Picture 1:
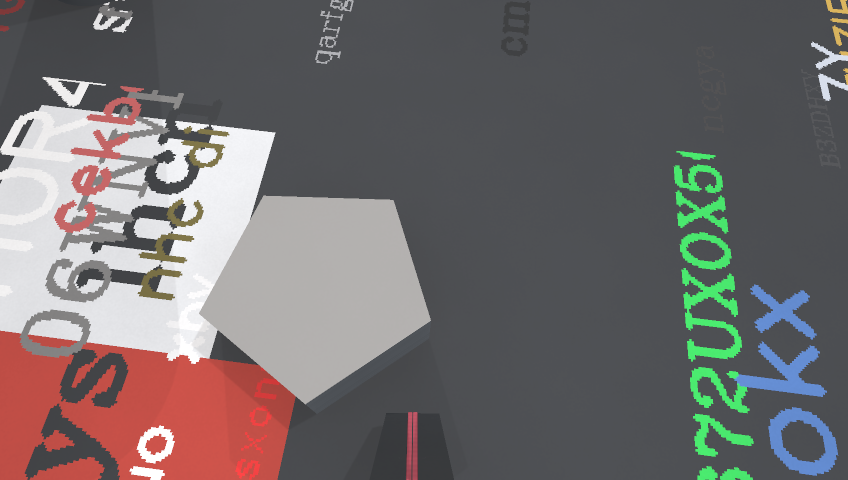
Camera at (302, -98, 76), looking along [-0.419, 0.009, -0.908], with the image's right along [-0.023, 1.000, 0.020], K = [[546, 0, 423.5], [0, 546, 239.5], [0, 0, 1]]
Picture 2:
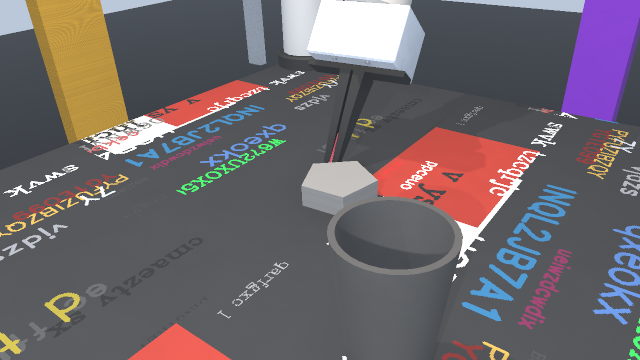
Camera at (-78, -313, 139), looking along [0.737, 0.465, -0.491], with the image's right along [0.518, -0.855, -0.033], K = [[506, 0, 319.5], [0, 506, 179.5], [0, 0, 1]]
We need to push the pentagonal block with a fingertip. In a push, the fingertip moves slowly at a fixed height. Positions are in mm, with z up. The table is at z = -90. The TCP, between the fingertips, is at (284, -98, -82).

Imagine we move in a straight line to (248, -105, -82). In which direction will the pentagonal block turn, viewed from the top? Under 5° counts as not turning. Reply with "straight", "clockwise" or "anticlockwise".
anticlockwise
